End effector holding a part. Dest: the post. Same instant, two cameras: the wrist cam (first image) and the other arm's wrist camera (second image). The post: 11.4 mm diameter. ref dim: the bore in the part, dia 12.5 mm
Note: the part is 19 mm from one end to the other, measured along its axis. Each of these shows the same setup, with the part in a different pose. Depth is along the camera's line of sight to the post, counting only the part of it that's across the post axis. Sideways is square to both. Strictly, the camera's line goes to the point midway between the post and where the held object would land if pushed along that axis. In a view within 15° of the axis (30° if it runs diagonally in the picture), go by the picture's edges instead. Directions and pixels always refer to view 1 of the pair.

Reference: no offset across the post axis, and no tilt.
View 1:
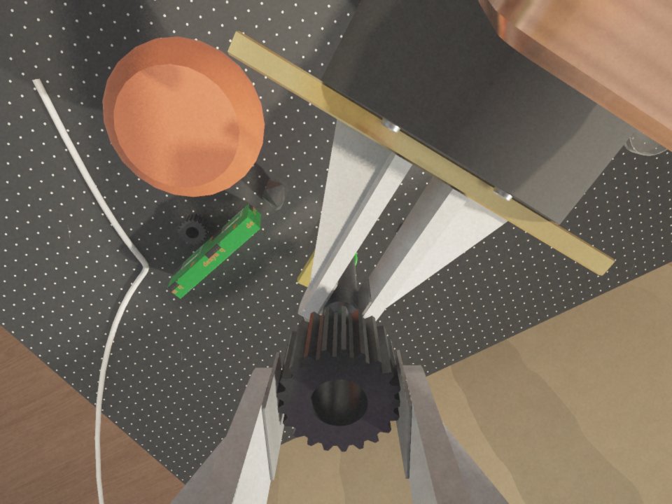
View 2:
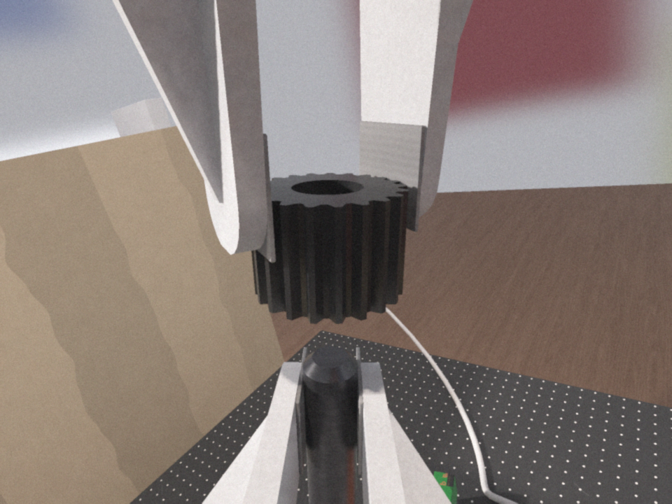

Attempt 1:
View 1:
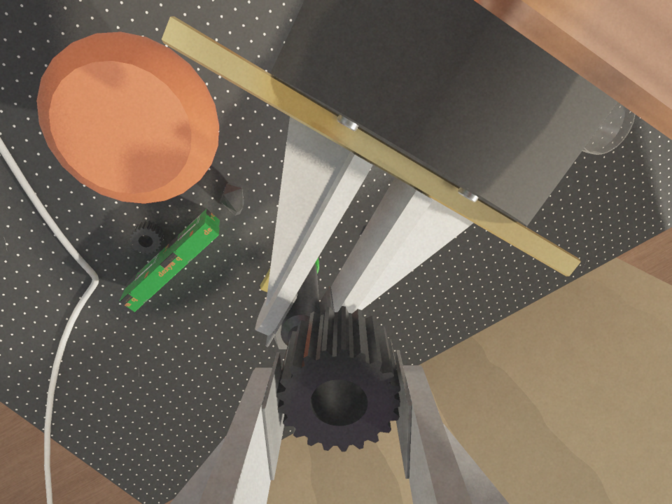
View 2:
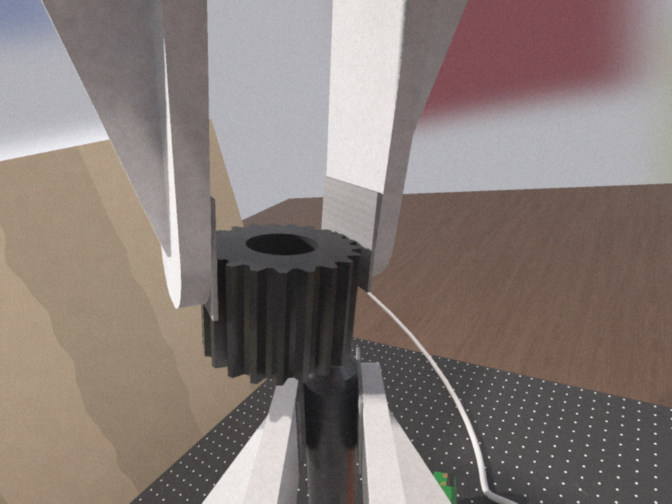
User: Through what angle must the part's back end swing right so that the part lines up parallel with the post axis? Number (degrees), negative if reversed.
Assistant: 5.3
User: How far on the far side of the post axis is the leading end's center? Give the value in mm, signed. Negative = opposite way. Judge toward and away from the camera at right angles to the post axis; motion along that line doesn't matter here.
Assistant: 1.4
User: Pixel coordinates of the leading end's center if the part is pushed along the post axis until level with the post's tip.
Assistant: (337, 338)
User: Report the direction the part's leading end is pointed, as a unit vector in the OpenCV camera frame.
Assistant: [0.02, -0.35, 0.94]
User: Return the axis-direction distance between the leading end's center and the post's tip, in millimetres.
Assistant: 6.8

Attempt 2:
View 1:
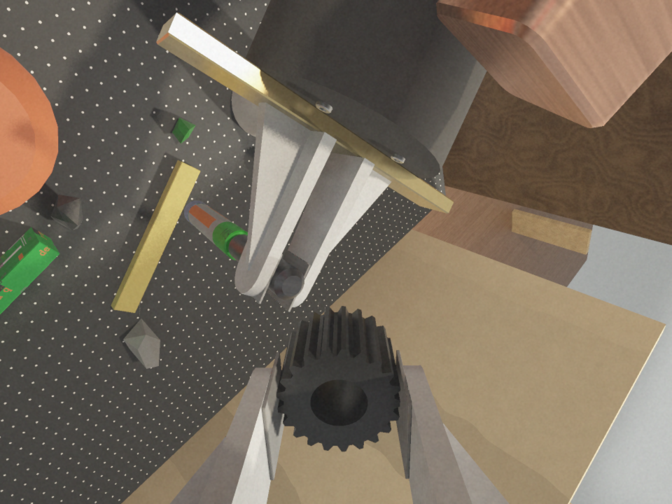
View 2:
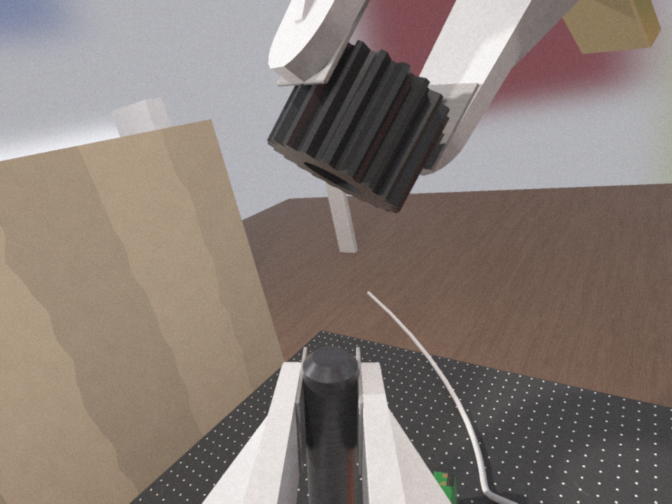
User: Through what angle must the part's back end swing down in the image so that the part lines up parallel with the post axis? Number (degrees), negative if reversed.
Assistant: -25.0
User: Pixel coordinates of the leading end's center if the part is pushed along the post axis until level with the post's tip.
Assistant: (282, 302)
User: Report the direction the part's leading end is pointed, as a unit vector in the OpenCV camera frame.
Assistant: [0.02, -0.35, 0.94]
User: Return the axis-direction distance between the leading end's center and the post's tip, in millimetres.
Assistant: 34.9

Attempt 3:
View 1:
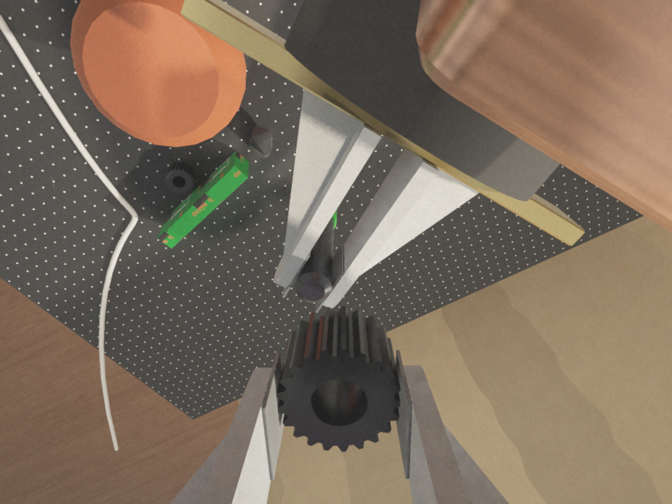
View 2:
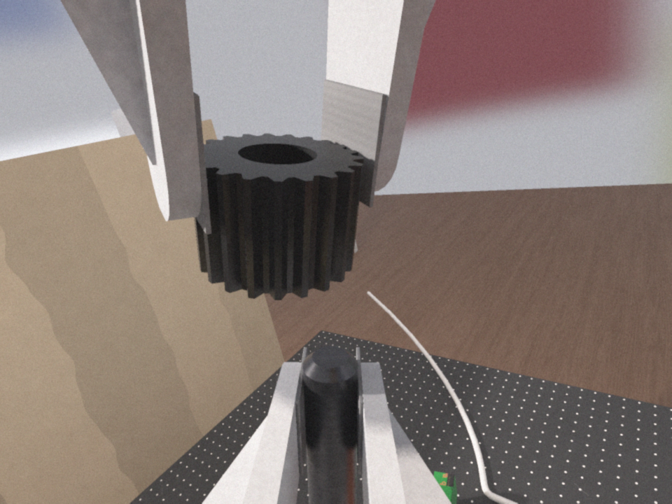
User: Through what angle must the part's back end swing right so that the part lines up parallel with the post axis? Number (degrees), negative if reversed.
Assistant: 0.9
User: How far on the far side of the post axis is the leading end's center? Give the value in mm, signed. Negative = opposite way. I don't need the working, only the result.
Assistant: 3.5
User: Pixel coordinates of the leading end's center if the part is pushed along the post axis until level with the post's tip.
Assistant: (339, 302)
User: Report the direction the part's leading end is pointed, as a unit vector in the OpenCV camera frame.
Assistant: [0.02, -0.35, 0.94]
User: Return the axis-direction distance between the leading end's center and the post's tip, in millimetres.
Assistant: 22.2

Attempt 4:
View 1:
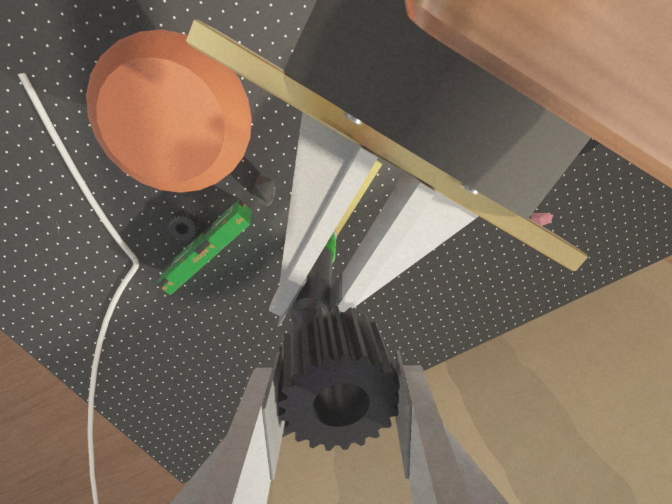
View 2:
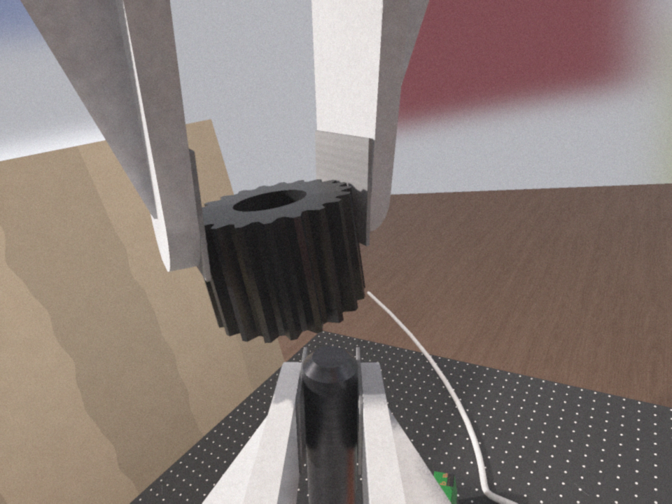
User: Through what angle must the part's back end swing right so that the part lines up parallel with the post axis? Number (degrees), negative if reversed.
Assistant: -7.9
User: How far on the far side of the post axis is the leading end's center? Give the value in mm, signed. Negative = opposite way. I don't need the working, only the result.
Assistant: 0.5
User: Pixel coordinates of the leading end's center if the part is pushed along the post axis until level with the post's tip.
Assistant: (333, 322)
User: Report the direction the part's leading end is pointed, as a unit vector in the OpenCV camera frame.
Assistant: [-0.11, -0.40, 0.91]
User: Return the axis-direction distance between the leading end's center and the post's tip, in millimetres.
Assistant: 14.5

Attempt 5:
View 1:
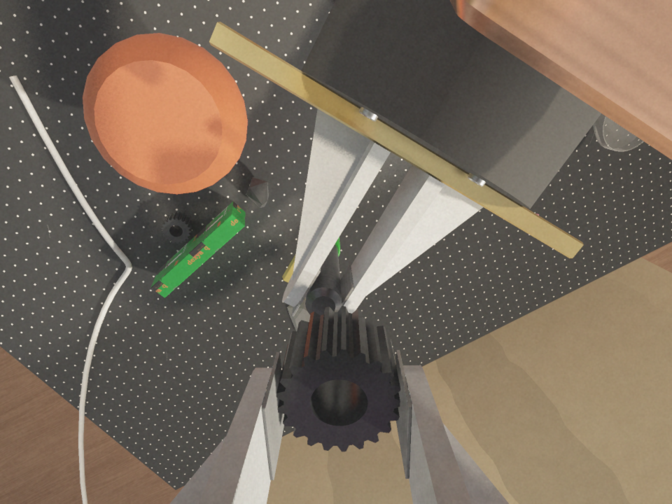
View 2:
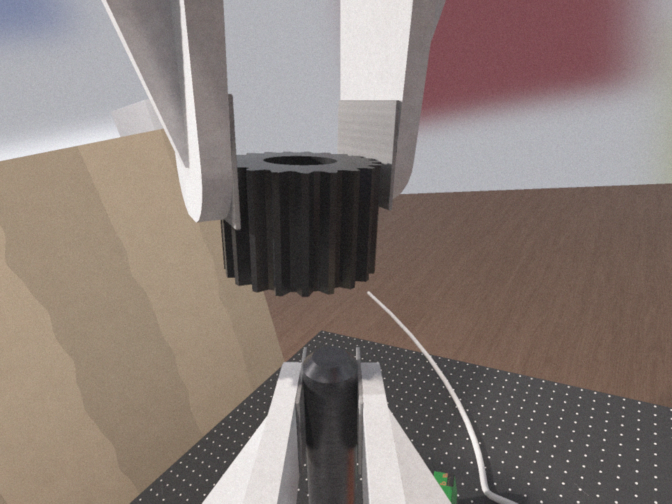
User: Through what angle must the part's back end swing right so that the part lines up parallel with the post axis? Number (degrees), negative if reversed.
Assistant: 2.2
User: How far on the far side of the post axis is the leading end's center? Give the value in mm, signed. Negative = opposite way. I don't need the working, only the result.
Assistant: 2.7
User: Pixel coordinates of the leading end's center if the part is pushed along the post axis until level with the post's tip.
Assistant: (337, 314)
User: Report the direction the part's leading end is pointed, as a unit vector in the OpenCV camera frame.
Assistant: [0.02, -0.35, 0.94]
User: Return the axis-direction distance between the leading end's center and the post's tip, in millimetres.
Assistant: 20.4
